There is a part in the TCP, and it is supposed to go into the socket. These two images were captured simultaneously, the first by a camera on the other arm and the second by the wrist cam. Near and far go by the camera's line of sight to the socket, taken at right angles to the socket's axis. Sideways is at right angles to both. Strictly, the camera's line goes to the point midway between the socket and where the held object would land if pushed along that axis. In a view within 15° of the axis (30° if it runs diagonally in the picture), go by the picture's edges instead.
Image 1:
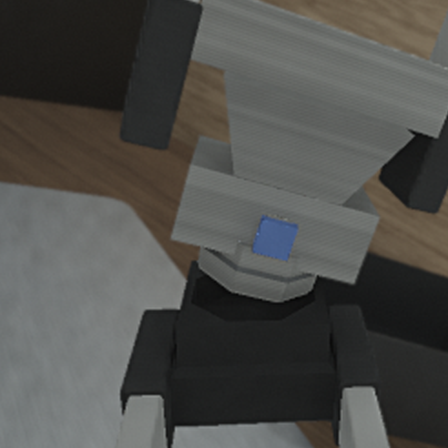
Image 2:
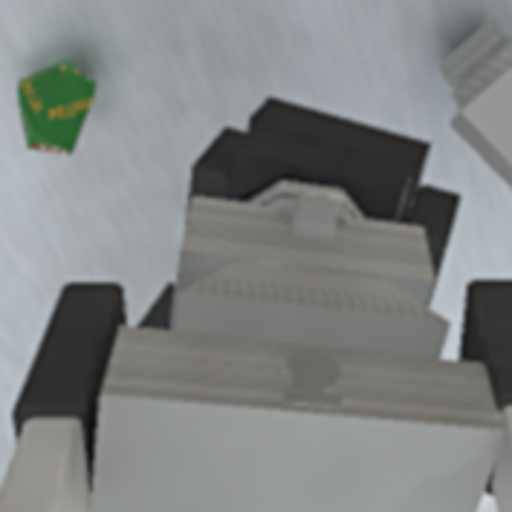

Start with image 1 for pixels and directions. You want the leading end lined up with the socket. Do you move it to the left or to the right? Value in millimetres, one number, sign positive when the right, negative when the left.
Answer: 0.0

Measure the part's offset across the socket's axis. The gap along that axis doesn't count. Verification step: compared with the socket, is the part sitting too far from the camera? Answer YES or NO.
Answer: YES

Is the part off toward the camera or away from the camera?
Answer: away from the camera
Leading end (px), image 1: (254, 270)
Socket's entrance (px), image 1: (254, 289)
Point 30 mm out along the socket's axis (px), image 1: (253, 157)
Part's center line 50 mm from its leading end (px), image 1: (325, 49)
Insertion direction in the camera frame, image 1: [-0.04, 0.94, 0.35]
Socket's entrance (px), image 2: (303, 244)
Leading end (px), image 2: (299, 243)
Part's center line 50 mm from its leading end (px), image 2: (297, 454)
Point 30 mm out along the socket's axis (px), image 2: (247, 338)
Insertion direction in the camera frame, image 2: [0.16, -0.40, 0.91]
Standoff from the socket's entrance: 3.6 mm
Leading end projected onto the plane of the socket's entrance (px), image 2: (305, 234)
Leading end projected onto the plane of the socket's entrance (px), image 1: (254, 284)

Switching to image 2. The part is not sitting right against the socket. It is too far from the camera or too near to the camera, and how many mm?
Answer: Too near to the camera, by 2.1 mm.
